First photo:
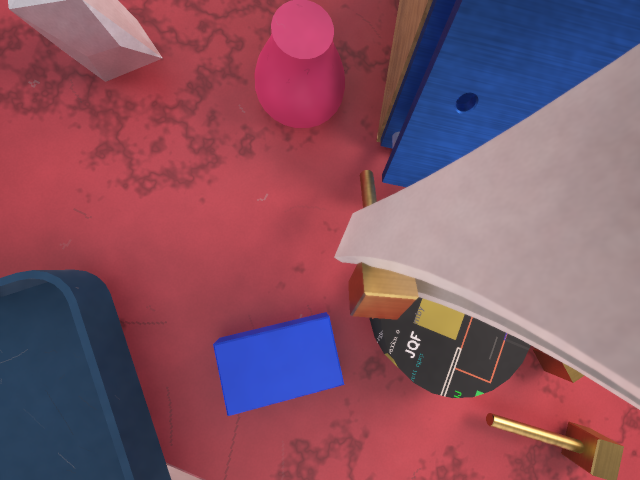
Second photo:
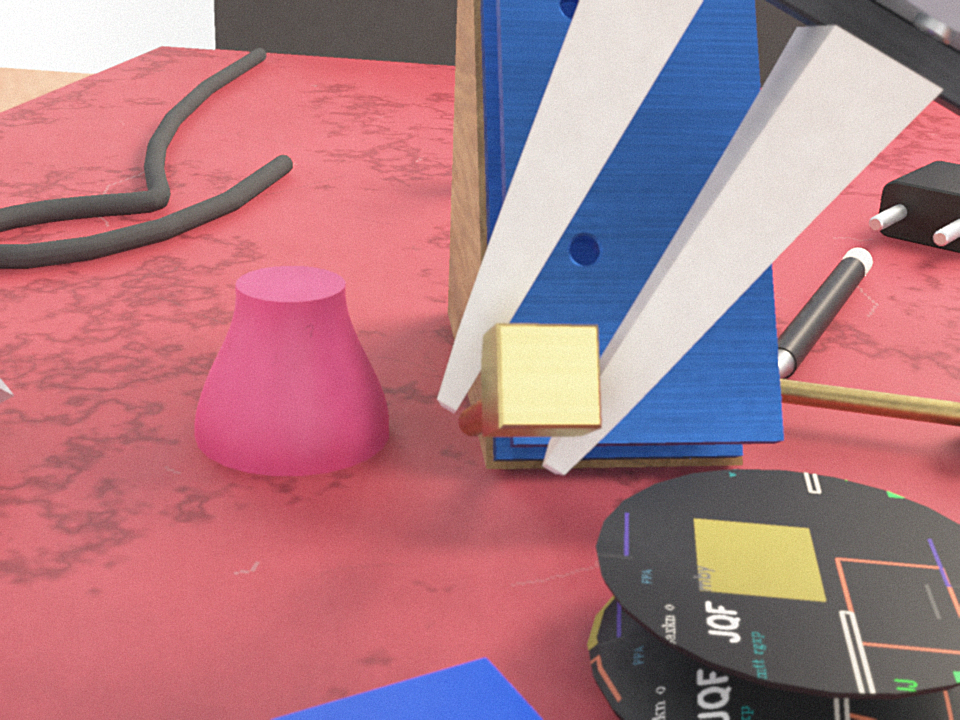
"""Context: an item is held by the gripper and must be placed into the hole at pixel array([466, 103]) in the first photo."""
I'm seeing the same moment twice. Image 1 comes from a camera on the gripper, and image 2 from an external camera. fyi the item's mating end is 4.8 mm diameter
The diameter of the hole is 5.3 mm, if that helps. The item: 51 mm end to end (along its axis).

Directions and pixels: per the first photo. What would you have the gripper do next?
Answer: Tilt the item's back end 4° to the left and 3° toward the viewer, pivoting on its leading end. Move the item 33.0 mm to the right and 15.7 mm toward the viewer. Then slide it straight in.
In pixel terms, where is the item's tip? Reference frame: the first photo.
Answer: [366, 174]
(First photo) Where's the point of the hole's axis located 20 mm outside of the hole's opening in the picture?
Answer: [482, 144]
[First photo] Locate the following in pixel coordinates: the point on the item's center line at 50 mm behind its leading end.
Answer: [382, 304]
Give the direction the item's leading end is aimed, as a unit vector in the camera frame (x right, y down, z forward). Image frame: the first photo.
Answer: [0.00, -0.81, 0.59]
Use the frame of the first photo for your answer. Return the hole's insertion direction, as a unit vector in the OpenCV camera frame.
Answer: [0.09, -0.79, 0.61]
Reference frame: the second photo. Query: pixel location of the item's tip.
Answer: [472, 422]
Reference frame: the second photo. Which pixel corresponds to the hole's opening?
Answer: [585, 249]
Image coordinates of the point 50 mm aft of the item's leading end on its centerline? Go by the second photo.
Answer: [548, 376]
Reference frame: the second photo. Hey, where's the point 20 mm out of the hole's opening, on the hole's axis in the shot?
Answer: [609, 217]
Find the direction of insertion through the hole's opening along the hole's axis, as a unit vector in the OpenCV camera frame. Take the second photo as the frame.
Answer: [-0.11, 0.18, 0.98]
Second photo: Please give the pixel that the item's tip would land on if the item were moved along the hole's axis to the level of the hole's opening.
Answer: [471, 423]
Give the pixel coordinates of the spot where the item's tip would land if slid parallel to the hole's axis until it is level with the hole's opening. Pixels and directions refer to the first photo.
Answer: [366, 171]
